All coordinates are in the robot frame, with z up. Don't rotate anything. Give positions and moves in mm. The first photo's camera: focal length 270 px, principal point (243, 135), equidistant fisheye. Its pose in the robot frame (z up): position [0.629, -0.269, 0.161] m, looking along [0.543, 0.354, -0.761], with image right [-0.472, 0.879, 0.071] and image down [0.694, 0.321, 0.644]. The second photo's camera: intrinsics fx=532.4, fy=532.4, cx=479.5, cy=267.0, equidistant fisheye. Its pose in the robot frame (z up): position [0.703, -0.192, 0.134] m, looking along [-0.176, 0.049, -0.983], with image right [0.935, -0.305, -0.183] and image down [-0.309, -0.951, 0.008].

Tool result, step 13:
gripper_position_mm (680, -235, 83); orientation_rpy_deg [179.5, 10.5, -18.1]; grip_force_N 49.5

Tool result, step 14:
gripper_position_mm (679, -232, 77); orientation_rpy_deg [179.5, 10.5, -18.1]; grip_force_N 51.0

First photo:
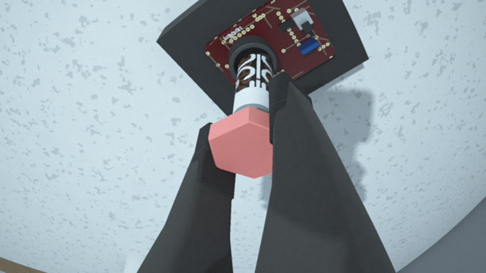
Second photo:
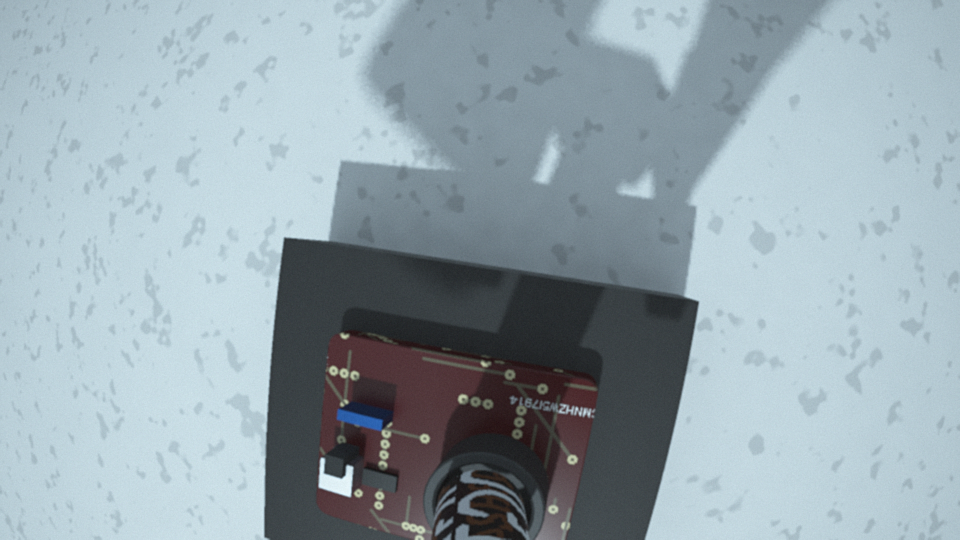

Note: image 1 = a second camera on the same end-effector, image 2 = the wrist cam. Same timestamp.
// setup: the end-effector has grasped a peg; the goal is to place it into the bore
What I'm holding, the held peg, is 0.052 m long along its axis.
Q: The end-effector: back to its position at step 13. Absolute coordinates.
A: (680, -235, 83)
